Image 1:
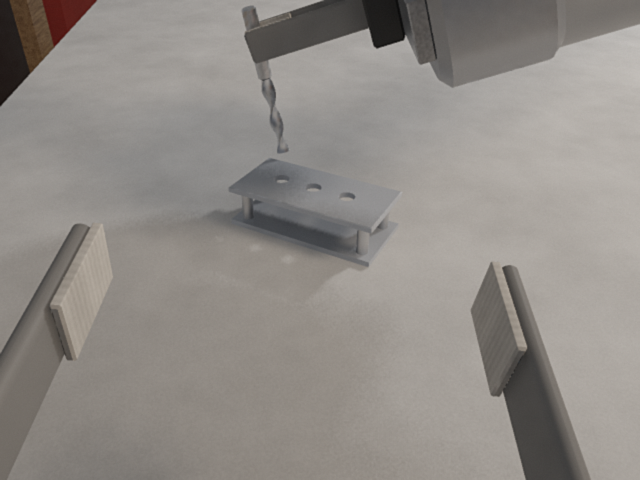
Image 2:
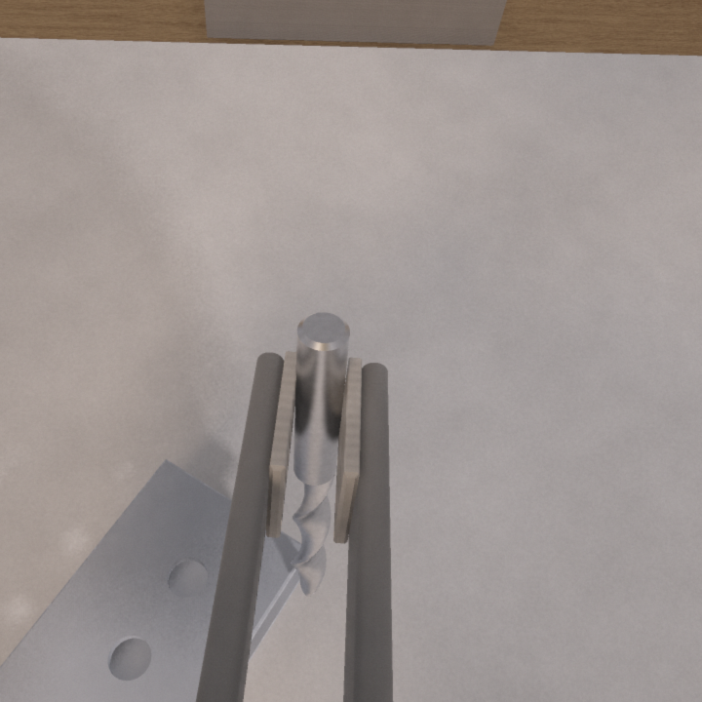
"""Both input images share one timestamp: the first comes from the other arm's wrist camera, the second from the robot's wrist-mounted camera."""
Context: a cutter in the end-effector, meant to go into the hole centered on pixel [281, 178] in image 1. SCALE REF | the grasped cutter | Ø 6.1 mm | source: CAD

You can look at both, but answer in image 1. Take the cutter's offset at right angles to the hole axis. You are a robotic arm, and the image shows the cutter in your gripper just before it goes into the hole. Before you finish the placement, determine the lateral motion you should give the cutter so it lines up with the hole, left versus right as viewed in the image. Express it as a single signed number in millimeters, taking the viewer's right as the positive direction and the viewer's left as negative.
-1.2 mm
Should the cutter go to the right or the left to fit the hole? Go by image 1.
It should go to the left.
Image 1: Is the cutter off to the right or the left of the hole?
It's off to the right.
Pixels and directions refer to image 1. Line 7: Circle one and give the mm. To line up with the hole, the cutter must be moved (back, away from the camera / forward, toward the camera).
Forward, toward the camera, 21.3 mm
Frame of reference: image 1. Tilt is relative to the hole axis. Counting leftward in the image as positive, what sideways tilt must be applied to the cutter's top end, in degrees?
-11°
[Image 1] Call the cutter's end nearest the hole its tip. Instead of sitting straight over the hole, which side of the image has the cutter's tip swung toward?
Right
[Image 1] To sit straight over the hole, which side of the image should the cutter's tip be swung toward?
Left
